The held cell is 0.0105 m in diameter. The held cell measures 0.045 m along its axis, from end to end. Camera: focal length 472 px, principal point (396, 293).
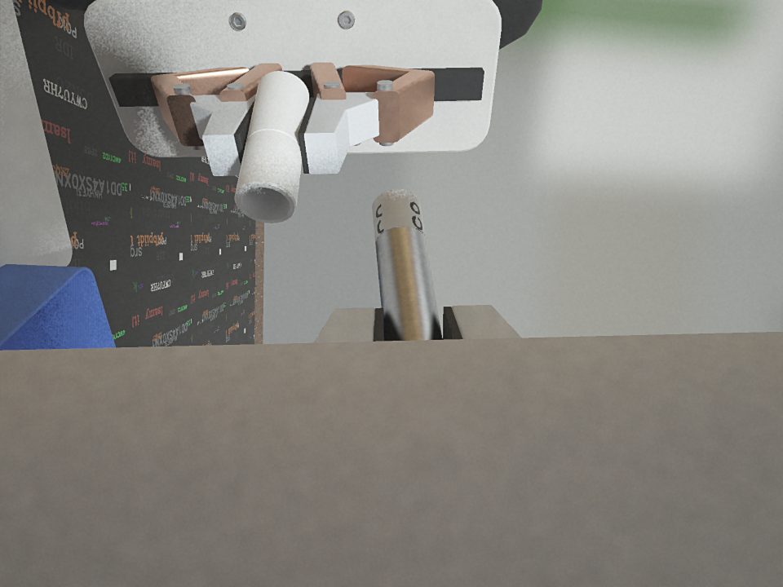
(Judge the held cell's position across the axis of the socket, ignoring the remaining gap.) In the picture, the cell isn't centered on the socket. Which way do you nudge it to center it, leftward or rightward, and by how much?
Leftward, 29.0 mm

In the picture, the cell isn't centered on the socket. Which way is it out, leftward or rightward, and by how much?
Rightward, 29.0 mm

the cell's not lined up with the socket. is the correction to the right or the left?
to the left

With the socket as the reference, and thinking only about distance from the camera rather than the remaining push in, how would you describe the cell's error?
Closer to the camera than the target

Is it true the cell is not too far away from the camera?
Yes

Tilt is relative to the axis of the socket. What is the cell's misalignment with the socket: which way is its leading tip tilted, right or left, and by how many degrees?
Left, 4 degrees

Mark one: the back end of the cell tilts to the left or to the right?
right

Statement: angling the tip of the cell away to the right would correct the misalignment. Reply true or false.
true
